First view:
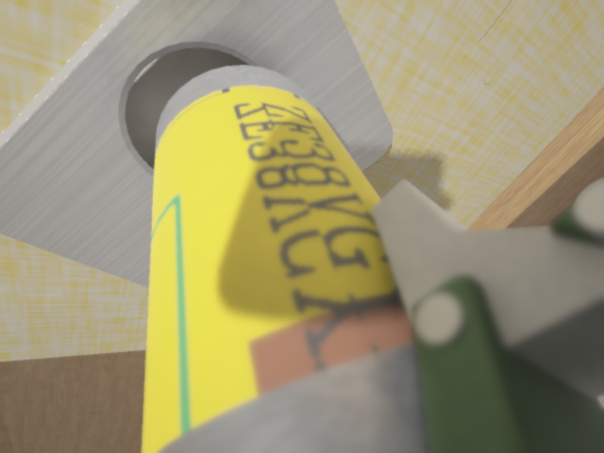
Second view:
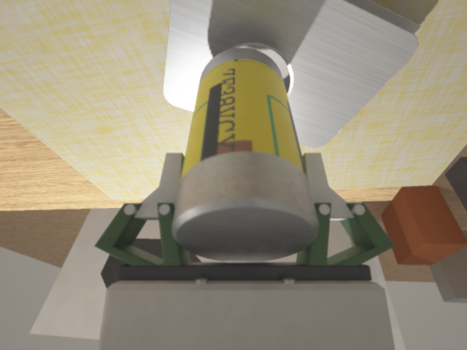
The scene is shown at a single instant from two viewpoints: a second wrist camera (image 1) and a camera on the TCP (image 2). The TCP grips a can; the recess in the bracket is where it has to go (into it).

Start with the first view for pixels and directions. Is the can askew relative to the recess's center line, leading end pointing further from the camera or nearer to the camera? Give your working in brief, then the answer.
If it were straight, the can would be seen about 29° from end-on
It's seen about 33° from end-on
Its rear end leans 33 - 29 = 4° further from the camera, so its leading end points nearer to the camera
Answer: nearer
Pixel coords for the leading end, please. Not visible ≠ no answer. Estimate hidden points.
[244, 148]
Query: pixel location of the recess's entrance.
[210, 131]
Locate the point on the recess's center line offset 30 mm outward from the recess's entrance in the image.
[218, 170]
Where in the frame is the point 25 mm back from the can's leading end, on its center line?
[258, 191]
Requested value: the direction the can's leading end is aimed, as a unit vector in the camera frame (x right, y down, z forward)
[-0.30, -0.71, 0.64]
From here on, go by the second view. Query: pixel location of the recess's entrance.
[251, 85]
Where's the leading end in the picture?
[241, 90]
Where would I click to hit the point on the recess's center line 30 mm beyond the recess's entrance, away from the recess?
[250, 110]
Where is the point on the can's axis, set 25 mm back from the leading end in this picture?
[241, 112]
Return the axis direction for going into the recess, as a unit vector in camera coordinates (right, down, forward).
[0.07, -0.80, 0.60]
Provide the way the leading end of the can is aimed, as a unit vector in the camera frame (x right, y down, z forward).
[0.00, -0.78, 0.62]
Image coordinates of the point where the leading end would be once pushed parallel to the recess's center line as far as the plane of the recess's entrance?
[242, 75]
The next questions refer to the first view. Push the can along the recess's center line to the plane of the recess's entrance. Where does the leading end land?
[236, 125]
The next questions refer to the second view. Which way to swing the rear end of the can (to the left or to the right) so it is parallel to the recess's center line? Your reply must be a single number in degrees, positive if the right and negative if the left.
-4
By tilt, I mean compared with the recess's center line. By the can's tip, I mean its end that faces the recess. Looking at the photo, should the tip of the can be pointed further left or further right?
It should be pointed further right.
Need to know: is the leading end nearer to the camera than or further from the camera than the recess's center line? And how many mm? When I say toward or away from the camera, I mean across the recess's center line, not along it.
8.0 mm nearer
